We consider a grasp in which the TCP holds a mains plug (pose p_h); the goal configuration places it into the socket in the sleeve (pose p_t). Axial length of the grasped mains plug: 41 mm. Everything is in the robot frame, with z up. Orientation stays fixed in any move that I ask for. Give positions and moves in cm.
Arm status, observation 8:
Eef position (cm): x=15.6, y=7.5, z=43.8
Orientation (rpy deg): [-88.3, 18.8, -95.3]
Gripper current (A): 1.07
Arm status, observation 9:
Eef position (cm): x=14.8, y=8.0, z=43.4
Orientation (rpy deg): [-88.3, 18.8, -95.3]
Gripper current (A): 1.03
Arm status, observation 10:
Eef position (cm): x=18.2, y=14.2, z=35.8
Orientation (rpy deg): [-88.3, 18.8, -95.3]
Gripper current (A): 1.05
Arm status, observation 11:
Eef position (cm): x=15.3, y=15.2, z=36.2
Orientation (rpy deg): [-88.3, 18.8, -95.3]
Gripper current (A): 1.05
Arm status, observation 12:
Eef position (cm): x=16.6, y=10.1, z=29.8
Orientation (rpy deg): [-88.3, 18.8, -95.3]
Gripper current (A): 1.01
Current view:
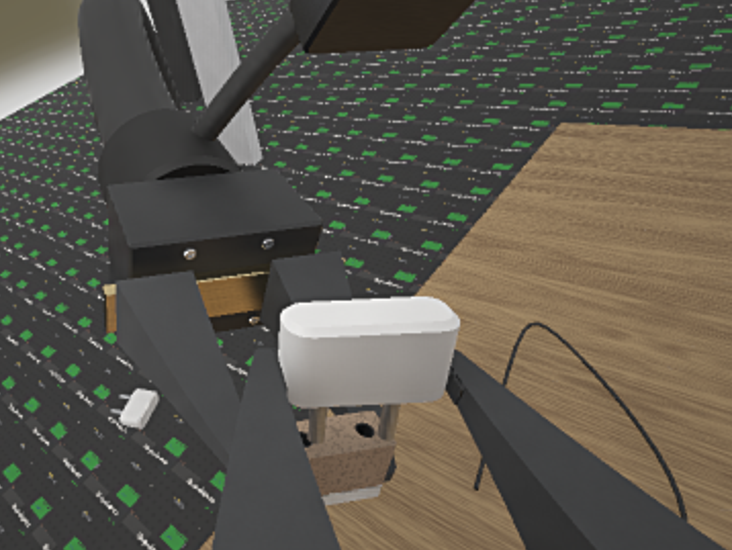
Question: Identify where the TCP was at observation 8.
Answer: x=15.6, y=7.5, z=43.8
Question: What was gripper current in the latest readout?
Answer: 1.01 A
